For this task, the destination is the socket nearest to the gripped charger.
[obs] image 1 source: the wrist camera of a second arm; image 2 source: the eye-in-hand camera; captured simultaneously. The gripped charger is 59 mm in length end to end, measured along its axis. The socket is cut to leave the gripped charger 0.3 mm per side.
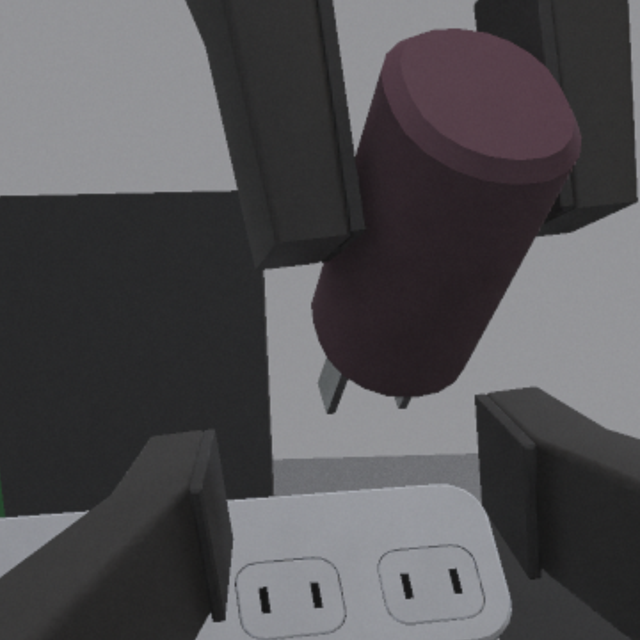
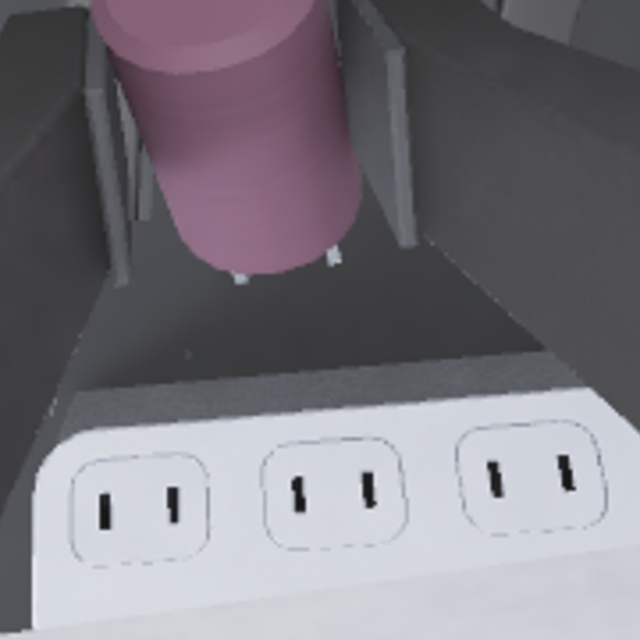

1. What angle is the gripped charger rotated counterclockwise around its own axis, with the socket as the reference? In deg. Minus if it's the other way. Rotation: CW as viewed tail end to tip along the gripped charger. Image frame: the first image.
4

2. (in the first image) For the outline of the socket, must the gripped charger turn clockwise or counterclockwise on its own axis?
clockwise

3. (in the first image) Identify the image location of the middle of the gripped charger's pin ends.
(361, 397)

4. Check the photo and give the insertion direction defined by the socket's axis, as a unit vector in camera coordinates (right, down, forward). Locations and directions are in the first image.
[-0.14, 0.47, 0.87]

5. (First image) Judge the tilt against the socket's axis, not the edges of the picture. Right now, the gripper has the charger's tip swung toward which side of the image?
Left

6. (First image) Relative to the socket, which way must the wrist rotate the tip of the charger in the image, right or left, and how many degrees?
Right, 5 degrees

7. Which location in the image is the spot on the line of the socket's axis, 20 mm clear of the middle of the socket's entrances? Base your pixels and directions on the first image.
(299, 560)

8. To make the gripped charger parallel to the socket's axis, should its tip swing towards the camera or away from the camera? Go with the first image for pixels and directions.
away

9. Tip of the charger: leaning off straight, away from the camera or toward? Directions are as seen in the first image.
Toward

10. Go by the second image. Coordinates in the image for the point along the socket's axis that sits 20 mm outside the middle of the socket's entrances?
(329, 447)

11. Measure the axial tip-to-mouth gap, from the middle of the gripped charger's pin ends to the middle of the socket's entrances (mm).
82.0

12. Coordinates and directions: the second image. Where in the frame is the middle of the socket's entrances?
(333, 492)

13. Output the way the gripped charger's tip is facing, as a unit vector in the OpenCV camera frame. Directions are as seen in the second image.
[0.19, 0.55, 0.81]

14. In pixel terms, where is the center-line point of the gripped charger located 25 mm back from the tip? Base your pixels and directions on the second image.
(254, 149)

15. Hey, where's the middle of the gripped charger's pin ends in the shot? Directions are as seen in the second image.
(285, 255)

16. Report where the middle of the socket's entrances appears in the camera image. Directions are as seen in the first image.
(290, 597)

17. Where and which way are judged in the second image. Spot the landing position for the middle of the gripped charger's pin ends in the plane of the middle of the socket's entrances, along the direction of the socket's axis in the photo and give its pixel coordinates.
(312, 488)

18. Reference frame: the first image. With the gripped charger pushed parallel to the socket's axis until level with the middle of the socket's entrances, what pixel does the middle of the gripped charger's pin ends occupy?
(306, 600)

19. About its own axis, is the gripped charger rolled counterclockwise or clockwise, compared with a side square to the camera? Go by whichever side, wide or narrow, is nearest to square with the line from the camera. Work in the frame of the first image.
counterclockwise

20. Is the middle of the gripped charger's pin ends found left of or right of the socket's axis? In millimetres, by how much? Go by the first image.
4.0 mm right

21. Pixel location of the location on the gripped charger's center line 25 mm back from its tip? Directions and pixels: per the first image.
(404, 293)
